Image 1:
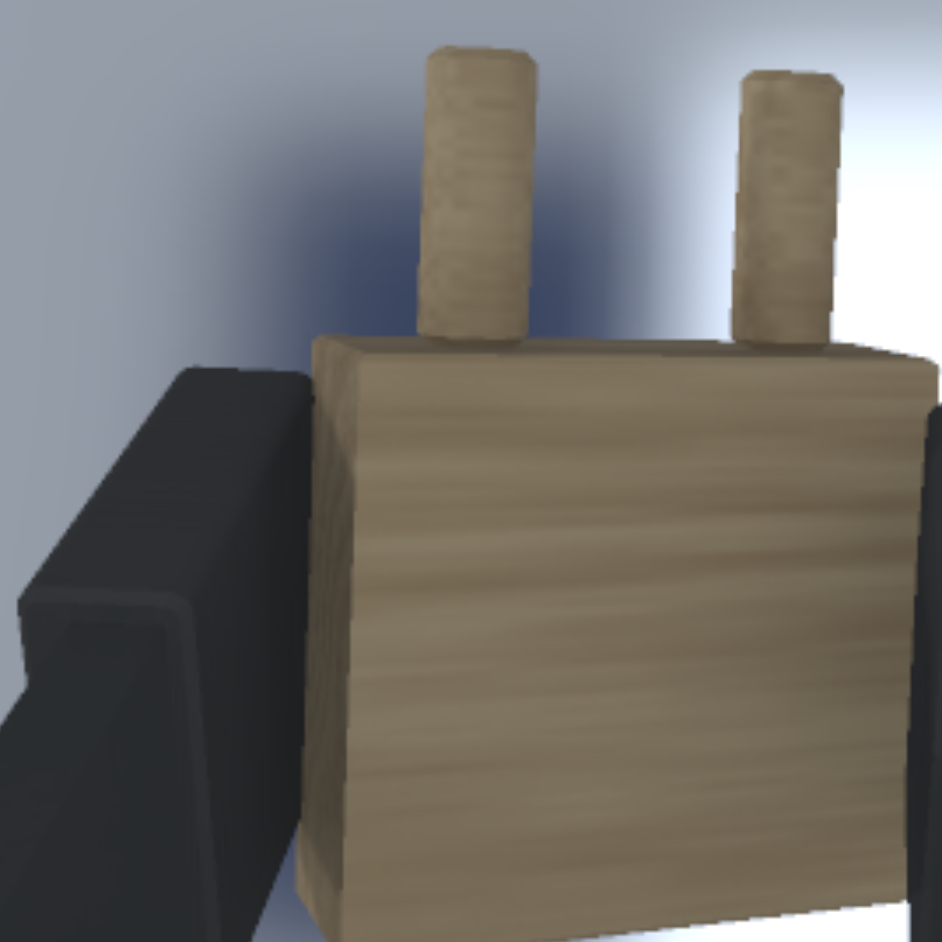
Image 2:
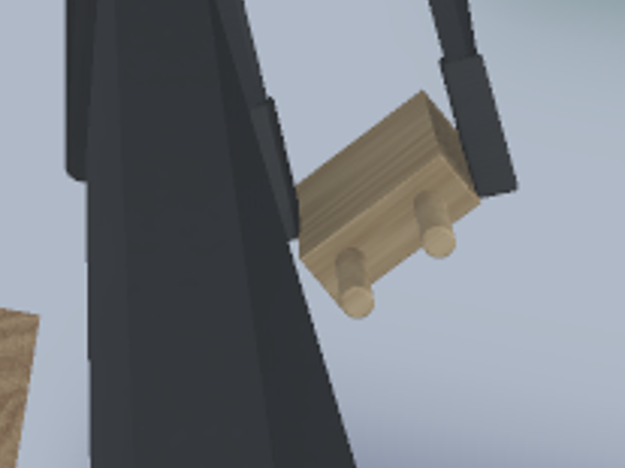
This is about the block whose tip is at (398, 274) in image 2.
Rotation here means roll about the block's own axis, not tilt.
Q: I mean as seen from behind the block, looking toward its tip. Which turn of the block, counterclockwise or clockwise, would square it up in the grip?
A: Counterclockwise

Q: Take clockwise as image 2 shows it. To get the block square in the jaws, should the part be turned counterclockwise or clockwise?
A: Clockwise

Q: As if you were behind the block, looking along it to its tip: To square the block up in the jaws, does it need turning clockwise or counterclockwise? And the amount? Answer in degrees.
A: 25 degrees counterclockwise

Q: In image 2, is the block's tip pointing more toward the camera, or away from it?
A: Toward
